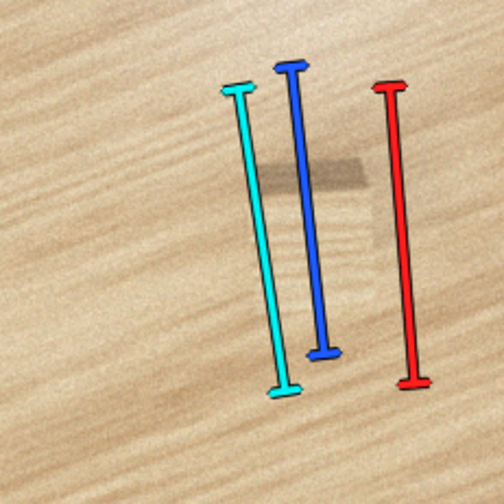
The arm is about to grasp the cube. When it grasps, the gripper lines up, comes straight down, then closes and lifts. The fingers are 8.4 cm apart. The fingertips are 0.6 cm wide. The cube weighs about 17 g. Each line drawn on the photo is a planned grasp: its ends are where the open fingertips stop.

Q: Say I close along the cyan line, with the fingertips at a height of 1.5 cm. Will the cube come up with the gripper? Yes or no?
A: Yes
